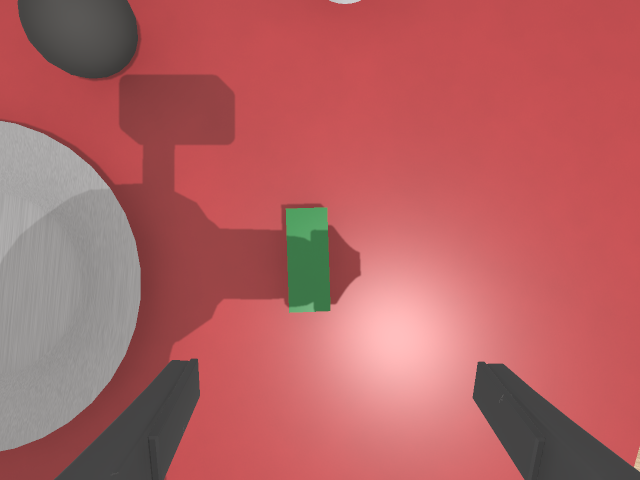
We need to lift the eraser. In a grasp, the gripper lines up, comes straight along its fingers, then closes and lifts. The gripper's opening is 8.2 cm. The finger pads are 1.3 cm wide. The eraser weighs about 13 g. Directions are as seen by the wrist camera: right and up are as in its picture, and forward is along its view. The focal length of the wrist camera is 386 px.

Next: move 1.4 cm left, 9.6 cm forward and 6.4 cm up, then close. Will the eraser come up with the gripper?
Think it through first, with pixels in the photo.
Open fingertips: (229, 196) and (379, 200)
Their height above the table: 1.5 cm
Way in: clear.
Between the pads: nothing. They close 0.1 cm short of it.
Answer: No.

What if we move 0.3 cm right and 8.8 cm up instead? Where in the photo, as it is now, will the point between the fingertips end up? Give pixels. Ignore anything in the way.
(347, 84)

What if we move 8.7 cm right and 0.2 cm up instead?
(632, 371)
